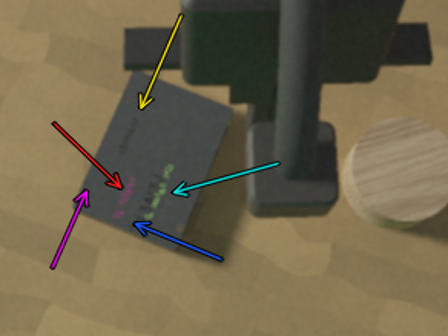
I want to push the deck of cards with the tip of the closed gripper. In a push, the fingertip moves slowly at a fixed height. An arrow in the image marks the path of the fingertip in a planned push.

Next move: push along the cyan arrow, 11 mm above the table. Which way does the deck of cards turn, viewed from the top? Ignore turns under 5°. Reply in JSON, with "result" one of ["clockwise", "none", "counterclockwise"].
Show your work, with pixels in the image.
The push goes from (278, 163) to (174, 192).
In the image, it goes mostly left.
The center of mass is at (154, 160).
The push's line passes below the center of mass.
Pushing left, below the center of mass, turns it clockwise.
Answer: {"result": "clockwise"}
